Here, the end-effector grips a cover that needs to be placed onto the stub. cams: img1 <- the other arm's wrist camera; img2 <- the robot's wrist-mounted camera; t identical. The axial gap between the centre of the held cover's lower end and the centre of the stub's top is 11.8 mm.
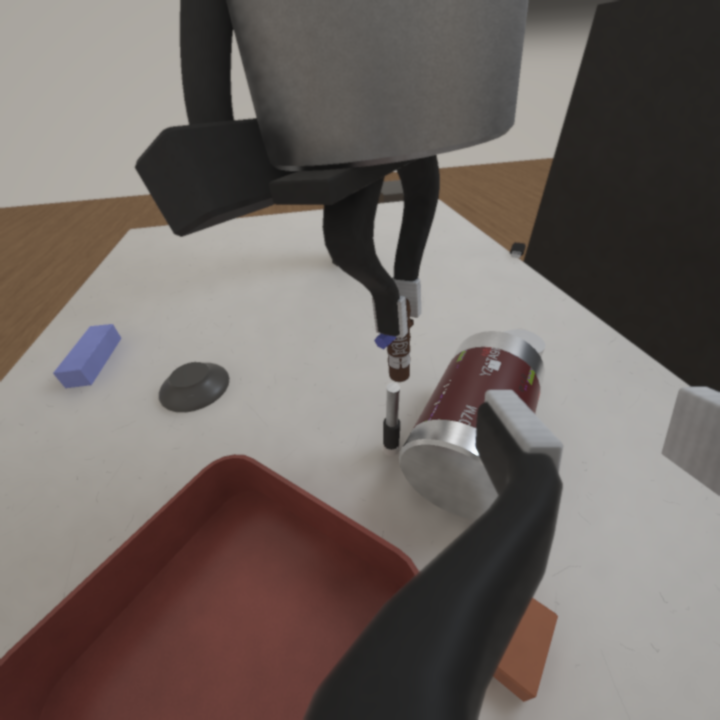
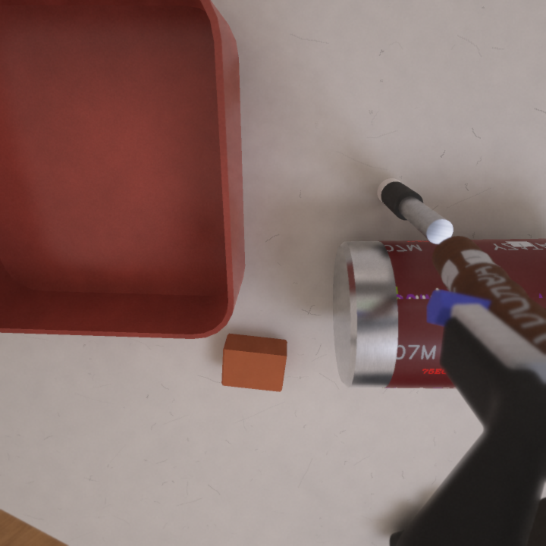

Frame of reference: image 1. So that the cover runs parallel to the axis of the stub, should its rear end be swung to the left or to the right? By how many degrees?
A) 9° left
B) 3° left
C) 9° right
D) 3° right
D

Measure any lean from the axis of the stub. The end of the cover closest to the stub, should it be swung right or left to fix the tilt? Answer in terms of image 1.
It should be swung left.

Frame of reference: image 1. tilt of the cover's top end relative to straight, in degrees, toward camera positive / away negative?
+6°

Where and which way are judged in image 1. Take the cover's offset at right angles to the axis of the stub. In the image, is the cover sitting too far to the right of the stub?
Yes

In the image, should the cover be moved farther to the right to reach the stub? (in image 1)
No

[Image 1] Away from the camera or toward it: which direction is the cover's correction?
Away from the camera.
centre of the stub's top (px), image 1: [393, 387]
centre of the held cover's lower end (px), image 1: [399, 374]
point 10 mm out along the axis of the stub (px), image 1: [393, 375]
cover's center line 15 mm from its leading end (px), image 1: [398, 356]
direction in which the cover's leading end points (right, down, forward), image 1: [0.10, 0.68, 0.72]
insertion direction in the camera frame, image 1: [0.04, 0.76, 0.65]
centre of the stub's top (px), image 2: [439, 231]
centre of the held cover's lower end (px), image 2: [454, 255]
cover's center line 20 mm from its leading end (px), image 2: [478, 286]
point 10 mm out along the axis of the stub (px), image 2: [452, 242]
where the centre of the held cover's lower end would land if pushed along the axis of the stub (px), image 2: [439, 242]
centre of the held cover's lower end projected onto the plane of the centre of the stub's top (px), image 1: [398, 388]
